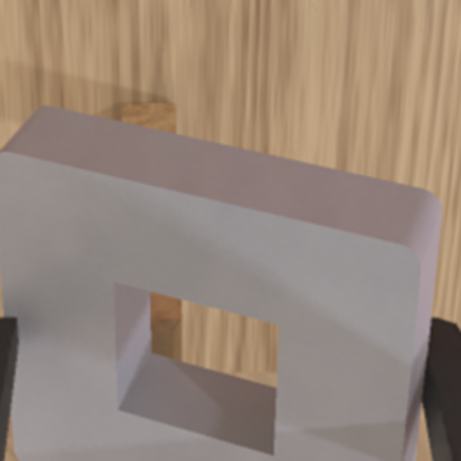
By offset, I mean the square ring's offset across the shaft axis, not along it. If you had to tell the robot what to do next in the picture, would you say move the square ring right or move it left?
I'd say move it left.
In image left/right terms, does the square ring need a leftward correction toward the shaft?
Yes
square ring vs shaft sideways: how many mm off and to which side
9 mm, right
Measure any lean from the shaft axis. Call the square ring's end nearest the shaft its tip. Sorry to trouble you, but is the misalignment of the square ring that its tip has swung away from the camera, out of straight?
No
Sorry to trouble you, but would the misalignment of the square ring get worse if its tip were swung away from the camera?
No
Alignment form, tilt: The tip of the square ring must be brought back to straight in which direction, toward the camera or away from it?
The tip must be brought back 3° away from the camera.
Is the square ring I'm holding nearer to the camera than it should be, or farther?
It's nearer than it should be.
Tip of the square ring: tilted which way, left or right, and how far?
23° to the right
